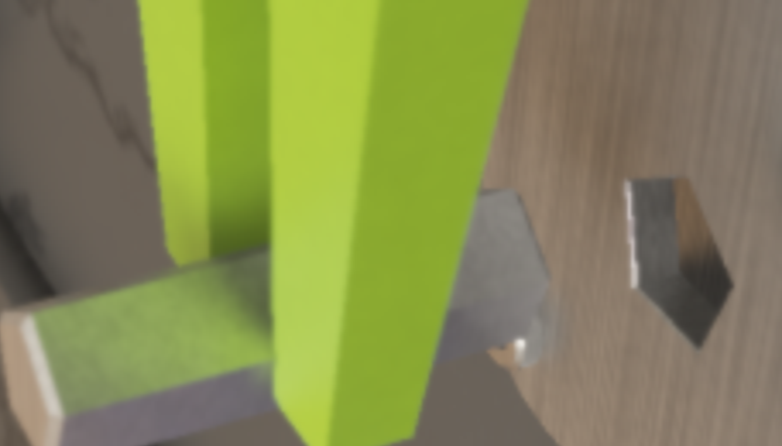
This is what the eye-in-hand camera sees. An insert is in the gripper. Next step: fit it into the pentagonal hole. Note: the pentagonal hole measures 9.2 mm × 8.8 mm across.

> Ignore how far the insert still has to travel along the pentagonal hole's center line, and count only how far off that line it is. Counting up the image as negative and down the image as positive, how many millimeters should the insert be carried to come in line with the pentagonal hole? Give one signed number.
+2.3 mm

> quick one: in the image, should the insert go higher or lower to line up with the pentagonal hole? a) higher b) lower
b

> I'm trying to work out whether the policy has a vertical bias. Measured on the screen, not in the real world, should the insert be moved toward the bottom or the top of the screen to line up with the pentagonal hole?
Bottom
